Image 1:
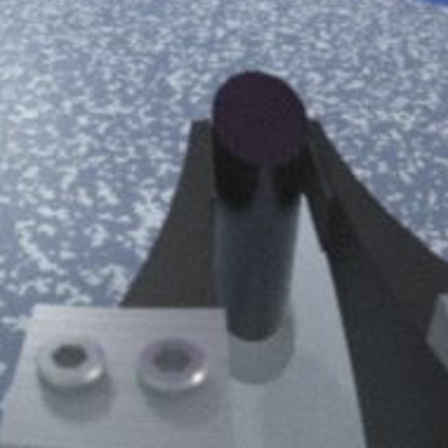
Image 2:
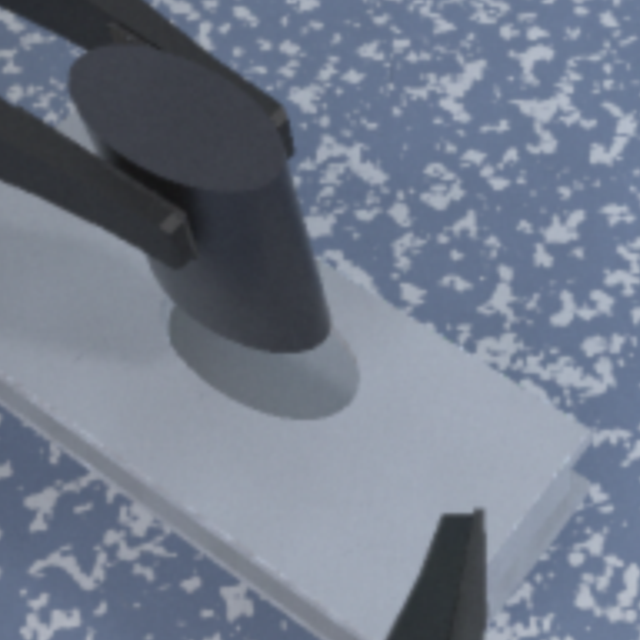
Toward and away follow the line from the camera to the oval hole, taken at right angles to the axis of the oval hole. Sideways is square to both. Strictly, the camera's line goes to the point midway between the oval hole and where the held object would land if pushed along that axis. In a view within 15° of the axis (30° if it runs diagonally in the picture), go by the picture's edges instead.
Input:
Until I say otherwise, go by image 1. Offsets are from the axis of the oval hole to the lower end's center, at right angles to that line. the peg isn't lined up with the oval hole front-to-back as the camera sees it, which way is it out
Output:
forward, toward the camera

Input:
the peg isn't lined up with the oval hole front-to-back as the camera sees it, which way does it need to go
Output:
back, away from the camera

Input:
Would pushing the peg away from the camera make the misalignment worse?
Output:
No

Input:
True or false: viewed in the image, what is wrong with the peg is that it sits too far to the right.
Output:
False

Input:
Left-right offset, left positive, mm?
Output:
1.1 mm

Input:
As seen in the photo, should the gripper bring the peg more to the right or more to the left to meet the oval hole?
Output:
It should bring it more to the right.
